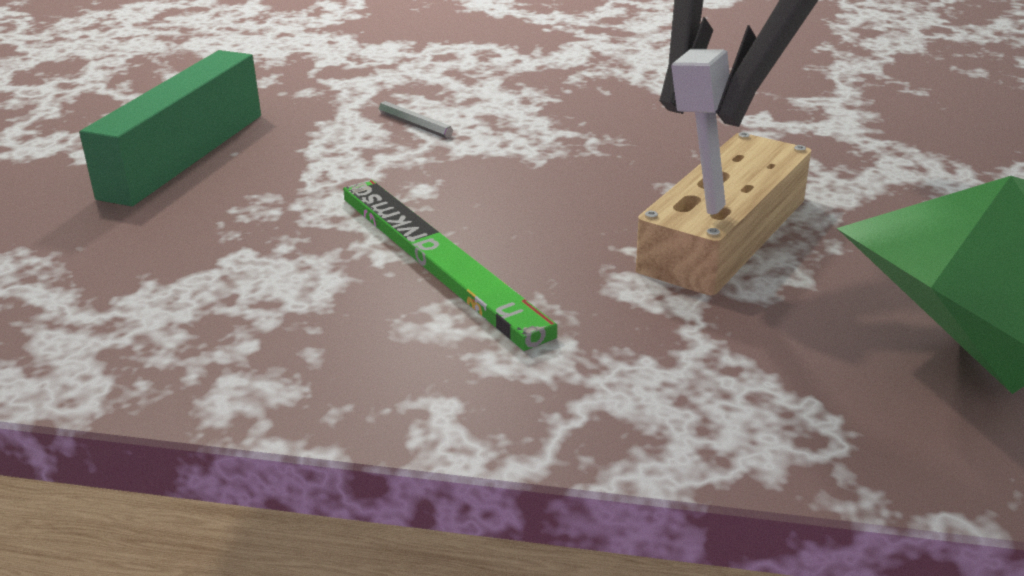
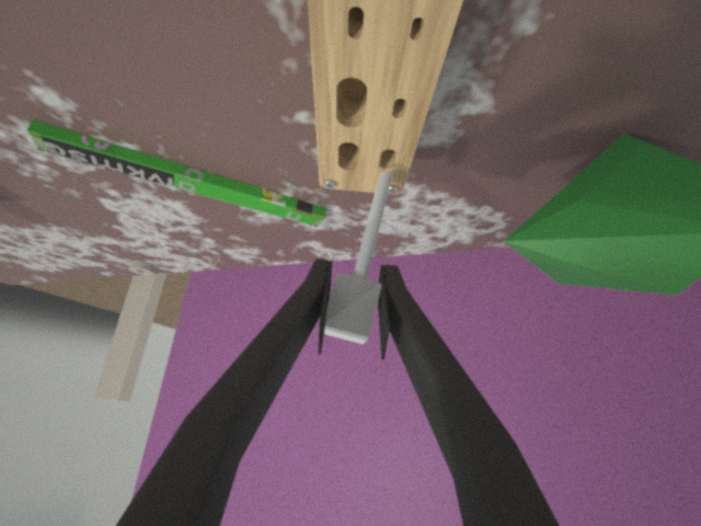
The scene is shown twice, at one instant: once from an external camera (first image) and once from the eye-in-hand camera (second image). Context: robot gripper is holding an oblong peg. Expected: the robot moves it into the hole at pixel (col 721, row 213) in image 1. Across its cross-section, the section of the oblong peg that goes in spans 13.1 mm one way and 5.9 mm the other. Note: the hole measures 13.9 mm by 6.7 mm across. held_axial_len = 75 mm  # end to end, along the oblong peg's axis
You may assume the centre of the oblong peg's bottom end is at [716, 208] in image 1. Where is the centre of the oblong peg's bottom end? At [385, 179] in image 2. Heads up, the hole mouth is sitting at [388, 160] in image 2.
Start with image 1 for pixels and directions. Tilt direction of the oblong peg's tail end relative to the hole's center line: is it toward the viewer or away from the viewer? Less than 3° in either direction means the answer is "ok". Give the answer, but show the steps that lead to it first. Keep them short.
Tip at [716, 208]
50 mm back along its center line: [705, 108]
If it were straight, that would be at [725, 109]
The difference has a component of 0.4 px away from the viewer
At about 0.86 px/mm, that's 0.4 / 0.86 = 0.5 mm
Its tail end leans asin(0.5 / 50) = 1° that way, so its tip points toward the viewer
=> ok

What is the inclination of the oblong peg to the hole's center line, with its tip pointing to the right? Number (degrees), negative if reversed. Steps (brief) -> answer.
Tip at [716, 208]
50 mm back along its center line: [705, 108]
If it were straight, that would be at [725, 109]
The difference has a component of 20.6 px to the left
At about 2.26 px/mm, that's 20.6 / 2.26 = 9.1 mm
Its tail end leans asin(9.1 / 50) = 10° that way, so its tip points to the right
=> 10

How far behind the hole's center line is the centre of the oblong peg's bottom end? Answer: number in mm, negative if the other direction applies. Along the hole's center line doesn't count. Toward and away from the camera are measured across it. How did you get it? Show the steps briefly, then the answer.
Image 1: tip at [716, 208], hole at [721, 213]
Image 2: tip at [385, 179], hole at [388, 160]
Let g be the gap along the axis, d the offset away from image 1's camera, and s the offset to the right in image 1
s ≈ -2.8 mm
In image 1 it looks 2.1 mm out along the axis: 0.89 g + 0.46 d = 2.1
In image 2 it looks 8.7 mm out along the axis: 0.78 g - 0.6 d - 0.17 s = 8.7
Solving: g = 5.6 mm, d = -6.4 mm
=> -6.4

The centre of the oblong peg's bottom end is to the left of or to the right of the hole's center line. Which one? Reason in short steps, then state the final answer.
Tip at [716, 208], hole at [721, 213]
Gap along the axis ≈ 5.7 mm
Pushed straight in, it lands at [715, 218]
Its miss has a component of 5.9 px to the left
Scale that way ≈ 2.13 px/mm
Offset = 5.9 / 2.13 = 2.8 mm
=> left

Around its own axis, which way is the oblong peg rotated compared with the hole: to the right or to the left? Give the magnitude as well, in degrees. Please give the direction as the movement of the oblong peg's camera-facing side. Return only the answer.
0°

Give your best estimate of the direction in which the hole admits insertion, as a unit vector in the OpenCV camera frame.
[0.01, 0.85, 0.53]

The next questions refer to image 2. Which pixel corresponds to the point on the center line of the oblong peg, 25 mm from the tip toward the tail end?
[372, 227]

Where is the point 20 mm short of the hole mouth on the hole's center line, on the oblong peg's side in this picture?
[386, 198]

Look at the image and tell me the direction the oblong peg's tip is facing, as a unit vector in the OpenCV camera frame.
[0.25, -0.92, 0.32]

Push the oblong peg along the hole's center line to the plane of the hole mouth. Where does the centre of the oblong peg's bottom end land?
[385, 169]
